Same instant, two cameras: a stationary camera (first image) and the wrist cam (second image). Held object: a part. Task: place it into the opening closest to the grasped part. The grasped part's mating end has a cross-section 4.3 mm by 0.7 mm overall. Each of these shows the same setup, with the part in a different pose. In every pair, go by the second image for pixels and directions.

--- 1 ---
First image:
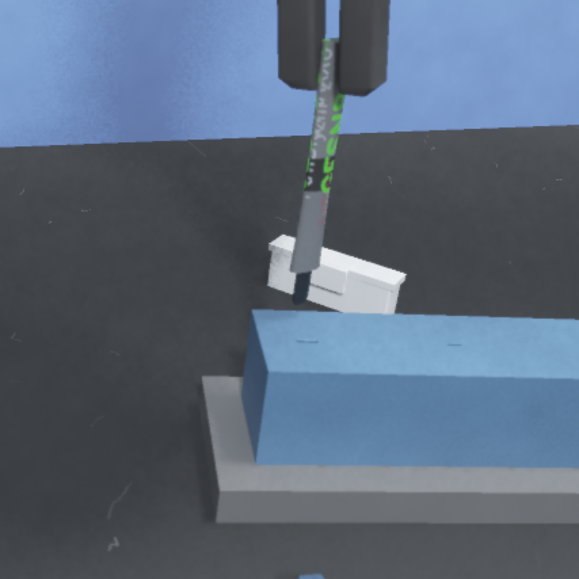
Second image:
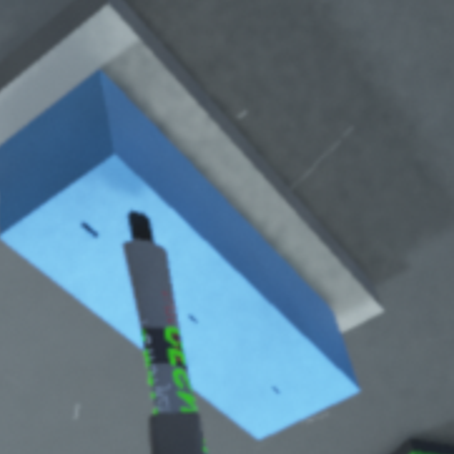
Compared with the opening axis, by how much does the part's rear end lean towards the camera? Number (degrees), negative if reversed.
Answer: 0.0

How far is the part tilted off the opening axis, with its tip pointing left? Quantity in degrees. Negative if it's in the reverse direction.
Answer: 0.0

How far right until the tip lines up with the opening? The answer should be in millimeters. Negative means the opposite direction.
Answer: -8.5

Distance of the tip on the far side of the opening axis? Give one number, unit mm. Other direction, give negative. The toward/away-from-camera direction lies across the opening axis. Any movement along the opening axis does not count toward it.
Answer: -5.4
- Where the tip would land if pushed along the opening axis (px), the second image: (134, 198)

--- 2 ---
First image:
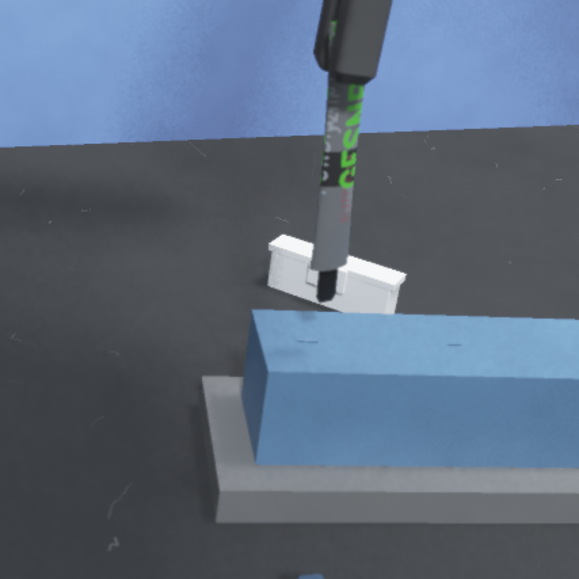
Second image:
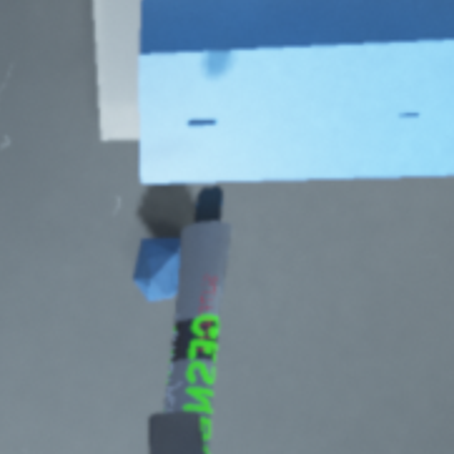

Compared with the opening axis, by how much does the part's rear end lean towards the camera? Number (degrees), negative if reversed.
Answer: -6.3

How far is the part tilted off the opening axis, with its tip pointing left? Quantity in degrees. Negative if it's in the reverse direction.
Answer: -5.6

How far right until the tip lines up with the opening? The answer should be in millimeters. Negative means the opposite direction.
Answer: -1.2

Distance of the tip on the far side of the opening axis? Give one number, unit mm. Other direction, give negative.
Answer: 3.9
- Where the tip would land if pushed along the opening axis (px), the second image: (209, 141)

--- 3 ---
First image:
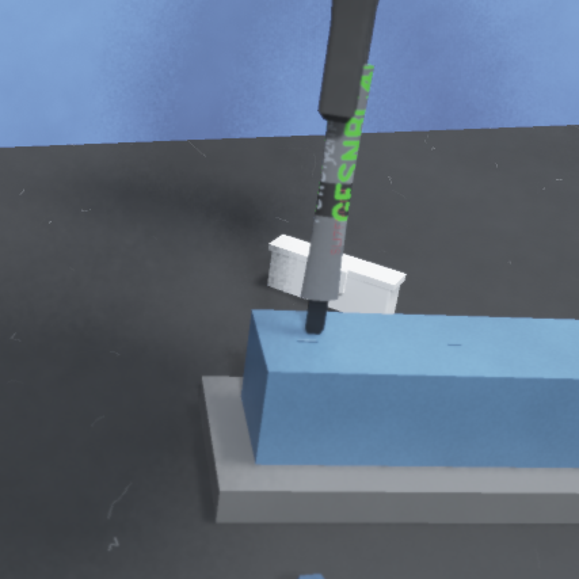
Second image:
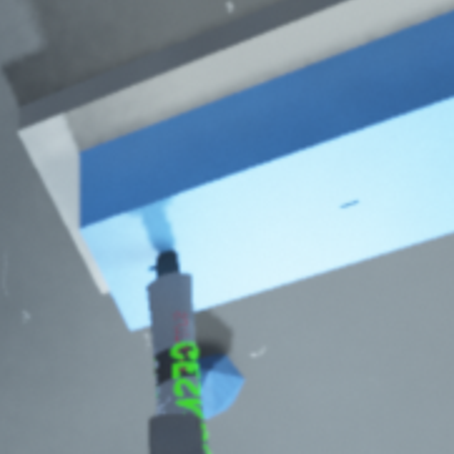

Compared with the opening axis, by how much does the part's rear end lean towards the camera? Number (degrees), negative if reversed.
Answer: 3.5

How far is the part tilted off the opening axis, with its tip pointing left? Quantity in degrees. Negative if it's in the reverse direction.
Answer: -0.7

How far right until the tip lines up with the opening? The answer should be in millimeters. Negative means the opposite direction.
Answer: -1.2

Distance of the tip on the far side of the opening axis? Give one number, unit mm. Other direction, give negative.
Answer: -3.1
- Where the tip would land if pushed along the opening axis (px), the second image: (166, 251)

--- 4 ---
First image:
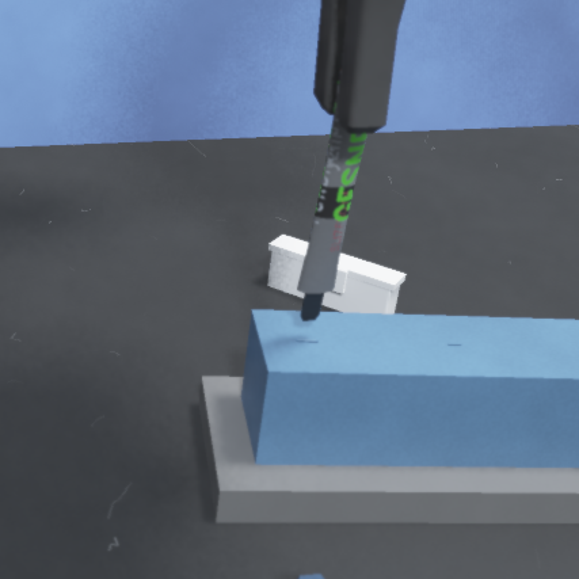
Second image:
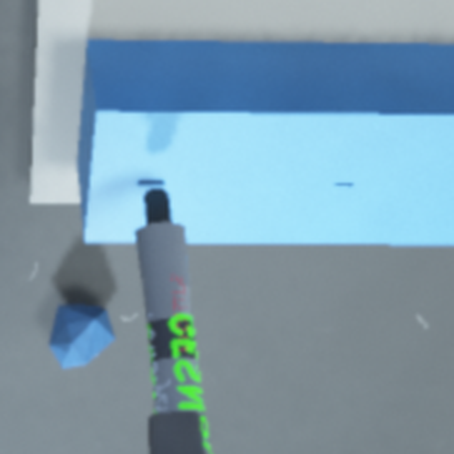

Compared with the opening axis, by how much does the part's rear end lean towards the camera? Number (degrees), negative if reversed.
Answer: -10.6

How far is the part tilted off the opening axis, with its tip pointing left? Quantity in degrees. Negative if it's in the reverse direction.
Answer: -3.6

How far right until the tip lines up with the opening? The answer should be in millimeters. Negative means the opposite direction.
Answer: -0.5

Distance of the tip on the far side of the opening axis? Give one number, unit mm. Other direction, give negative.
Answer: -1.6
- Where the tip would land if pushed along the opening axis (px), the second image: (152, 174)

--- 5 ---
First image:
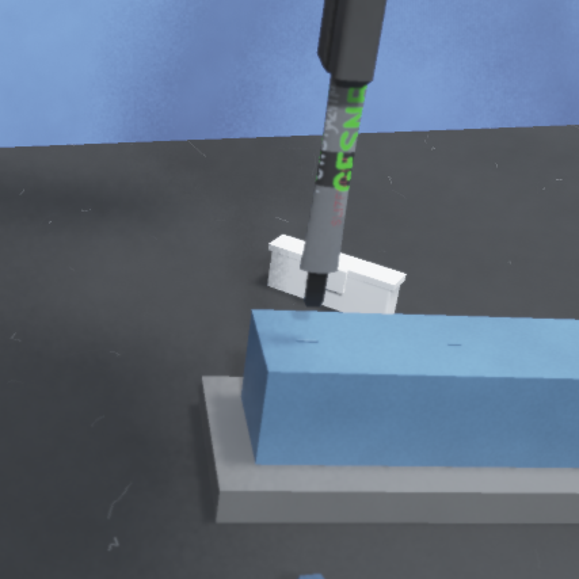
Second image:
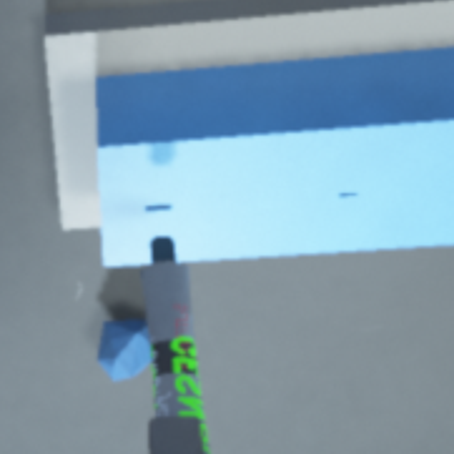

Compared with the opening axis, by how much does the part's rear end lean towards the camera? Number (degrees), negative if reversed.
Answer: 0.0

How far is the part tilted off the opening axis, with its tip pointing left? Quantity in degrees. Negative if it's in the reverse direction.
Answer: 0.0

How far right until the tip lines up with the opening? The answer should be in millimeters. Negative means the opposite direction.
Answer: 0.0

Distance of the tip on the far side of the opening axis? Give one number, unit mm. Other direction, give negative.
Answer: 0.0
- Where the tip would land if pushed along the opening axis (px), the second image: (158, 207)
